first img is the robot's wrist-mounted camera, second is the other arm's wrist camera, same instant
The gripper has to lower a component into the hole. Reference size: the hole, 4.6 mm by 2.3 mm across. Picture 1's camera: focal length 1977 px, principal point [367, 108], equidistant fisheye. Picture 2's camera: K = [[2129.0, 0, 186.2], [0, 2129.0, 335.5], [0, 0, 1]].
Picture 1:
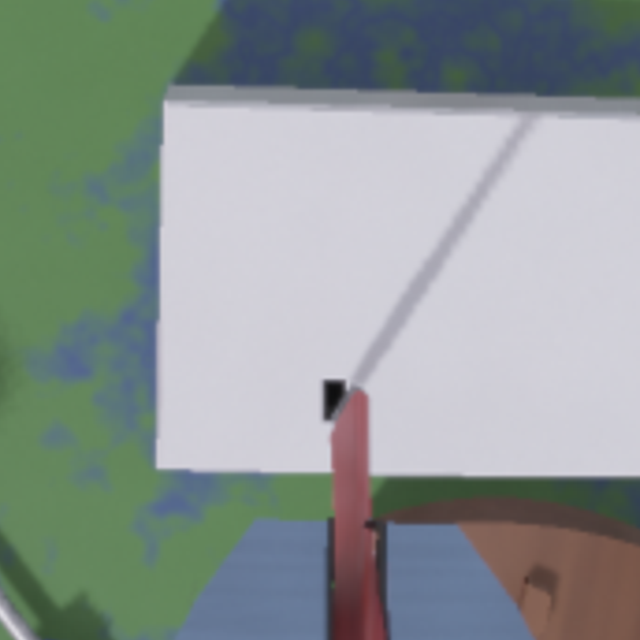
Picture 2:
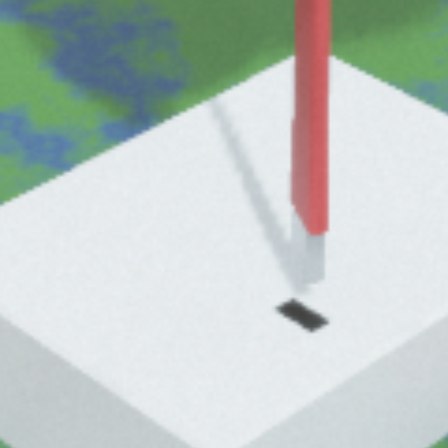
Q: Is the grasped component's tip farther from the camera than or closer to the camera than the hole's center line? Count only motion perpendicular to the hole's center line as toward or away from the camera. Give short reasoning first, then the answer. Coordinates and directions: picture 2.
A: Picture 2: tip at [307, 270], hole at [302, 315]
Picture 1: tip at [349, 402], hole at [334, 400]
Let g be the gap along the axis, d the offset away from picture 2's camera, and s the offset to the right in picture 2
s ≈ 0.3 mm
In picture 2 it looks 4.1 mm out along the axis: 0.79 g + 0.61 d = 4.1
In picture 1 it looks 1.6 mm across the axis (right is positive): 0.86 d + 0.51 s = 1.6
Solving: g = 3.9 mm, d = 1.7 mm
Answer: Farther
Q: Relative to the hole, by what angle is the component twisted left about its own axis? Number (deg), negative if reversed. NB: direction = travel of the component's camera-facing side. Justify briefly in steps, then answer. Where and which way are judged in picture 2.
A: Across its tip, its midline runs from [298, 272] to [316, 269]
Matched to the hole, that would run from [300, 275] to [314, 266]
So it's rolled about 28° left
Answer: +28
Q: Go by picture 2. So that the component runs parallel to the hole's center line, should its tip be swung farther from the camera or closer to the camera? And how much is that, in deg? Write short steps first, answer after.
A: Tip at [307, 270]
20 mm back along its center line: [311, 85]
If it were straight, that would be at [318, 81]
The difference has a component of 3.9 px closer to the camera
At about 6.18 px/mm, that's 3.9 / 6.18 = 0.6 mm
Its tail end leans asin(0.6 / 20) = 2° that way, so its tip points farther from the camera
Answer: Closer, 2°
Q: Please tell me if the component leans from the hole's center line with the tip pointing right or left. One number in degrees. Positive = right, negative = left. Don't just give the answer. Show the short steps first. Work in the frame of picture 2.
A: Tip at [307, 270]
20 mm back along its center line: [311, 85]
If it were straight, that would be at [318, 81]
The difference has a component of 6.5 px left
At about 11.78 px/mm, that's 6.5 / 11.78 = 0.6 mm
Its tail end leans asin(0.6 / 20) = 2° that way, so its tip points right
Answer: +2
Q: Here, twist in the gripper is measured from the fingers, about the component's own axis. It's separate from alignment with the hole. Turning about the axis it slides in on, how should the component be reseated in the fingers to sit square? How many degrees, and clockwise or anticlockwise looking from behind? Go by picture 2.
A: 28 degrees anticlockwise
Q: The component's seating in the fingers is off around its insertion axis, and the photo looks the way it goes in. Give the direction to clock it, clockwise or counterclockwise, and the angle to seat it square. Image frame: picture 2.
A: counterclockwise, 28°
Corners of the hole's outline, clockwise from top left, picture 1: [324, 380], [345, 381], [343, 421], [322, 420]
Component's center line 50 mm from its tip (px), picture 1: [354, 557]
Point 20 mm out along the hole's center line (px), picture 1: [342, 452]
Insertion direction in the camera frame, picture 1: [-0.06, -0.12, 0.99]
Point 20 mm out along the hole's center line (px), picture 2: [312, 130]
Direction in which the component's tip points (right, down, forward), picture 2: [0.02, 0.77, 0.64]
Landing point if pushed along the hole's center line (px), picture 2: [305, 304]
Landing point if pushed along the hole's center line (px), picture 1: [347, 393]
